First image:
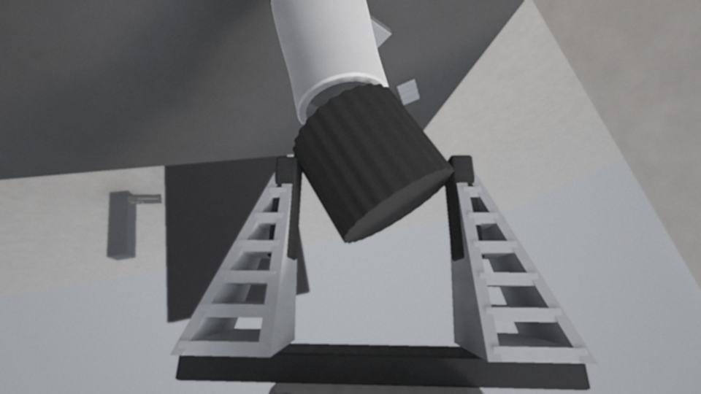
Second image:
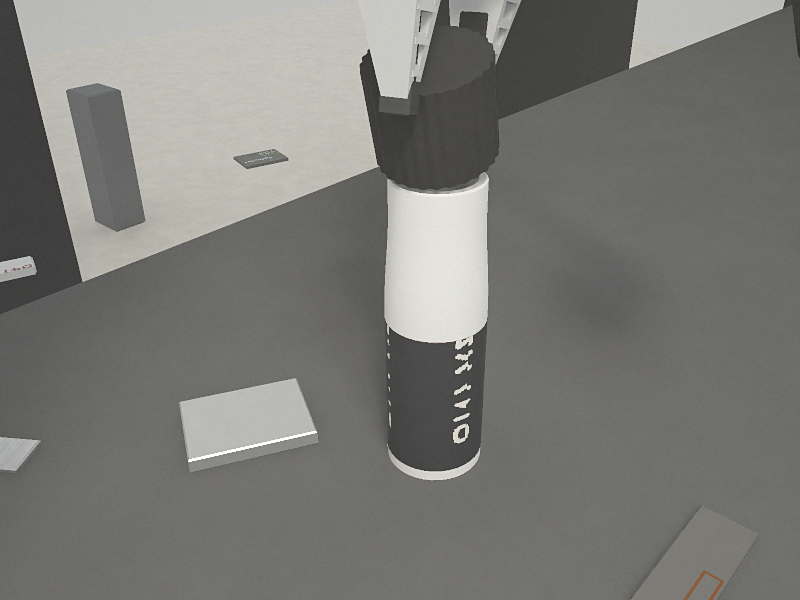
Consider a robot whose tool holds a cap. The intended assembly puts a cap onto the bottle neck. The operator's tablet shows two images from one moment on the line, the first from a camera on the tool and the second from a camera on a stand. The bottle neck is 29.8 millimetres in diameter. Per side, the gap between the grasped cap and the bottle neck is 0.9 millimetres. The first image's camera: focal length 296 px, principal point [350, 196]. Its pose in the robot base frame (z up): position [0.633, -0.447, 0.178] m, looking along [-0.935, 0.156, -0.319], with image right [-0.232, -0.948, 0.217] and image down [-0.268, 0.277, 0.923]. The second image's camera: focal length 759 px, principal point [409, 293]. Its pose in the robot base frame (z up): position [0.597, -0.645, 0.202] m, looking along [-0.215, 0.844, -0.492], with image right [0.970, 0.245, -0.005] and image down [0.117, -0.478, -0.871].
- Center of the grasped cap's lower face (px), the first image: [345, 130]
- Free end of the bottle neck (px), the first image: [344, 109]
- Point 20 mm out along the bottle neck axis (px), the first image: [359, 165]
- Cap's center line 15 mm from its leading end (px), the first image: [371, 168]
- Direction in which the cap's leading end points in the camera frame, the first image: [-0.51, -0.81, 0.31]
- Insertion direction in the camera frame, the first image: [-0.22, -0.92, 0.32]
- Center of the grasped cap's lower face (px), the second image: [437, 151]
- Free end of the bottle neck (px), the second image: [437, 175]
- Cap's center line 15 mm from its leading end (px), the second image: [432, 106]
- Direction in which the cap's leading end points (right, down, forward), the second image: [0.12, 0.69, 0.72]
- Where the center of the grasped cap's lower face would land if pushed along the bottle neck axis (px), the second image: [437, 174]
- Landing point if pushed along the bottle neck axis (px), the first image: [340, 111]
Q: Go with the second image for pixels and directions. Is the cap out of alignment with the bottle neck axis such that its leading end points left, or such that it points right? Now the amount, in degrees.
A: Right, 6°
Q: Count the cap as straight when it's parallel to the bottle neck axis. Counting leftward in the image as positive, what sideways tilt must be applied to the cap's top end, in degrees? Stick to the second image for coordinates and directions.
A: -6°
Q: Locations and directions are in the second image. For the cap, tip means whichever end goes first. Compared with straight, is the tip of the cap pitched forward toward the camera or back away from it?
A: The tip is pitched back away from the camera.
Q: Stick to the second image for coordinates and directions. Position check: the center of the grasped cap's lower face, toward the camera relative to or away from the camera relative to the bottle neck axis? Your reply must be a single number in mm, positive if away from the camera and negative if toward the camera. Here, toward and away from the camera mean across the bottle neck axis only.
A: +1.5
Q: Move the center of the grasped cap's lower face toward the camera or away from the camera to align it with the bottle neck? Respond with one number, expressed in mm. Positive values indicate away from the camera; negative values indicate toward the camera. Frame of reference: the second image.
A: -1.5
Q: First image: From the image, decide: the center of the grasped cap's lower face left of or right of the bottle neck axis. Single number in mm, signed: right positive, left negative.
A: -1.3
